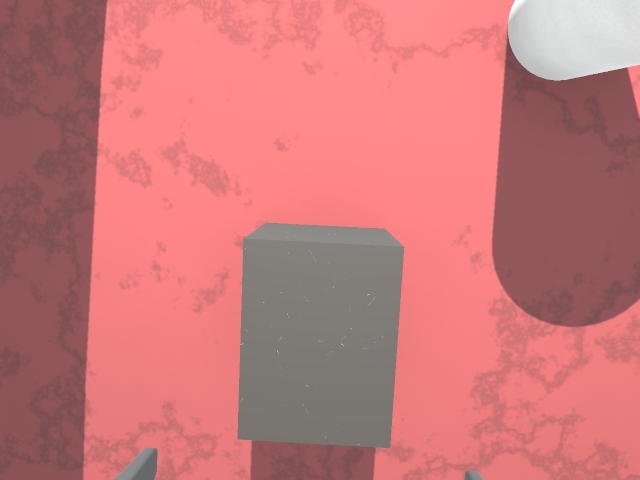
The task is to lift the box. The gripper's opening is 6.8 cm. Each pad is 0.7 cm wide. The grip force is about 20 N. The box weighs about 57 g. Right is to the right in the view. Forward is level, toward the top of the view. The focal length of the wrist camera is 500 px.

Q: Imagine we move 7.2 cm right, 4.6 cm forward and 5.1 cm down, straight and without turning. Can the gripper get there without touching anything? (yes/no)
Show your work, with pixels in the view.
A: Path of the gripper's tip: (310, 471) to (550, 238)
Height above the table: 12.2 cm to 7.1 cm
Nothing is in the way.
Answer: yes
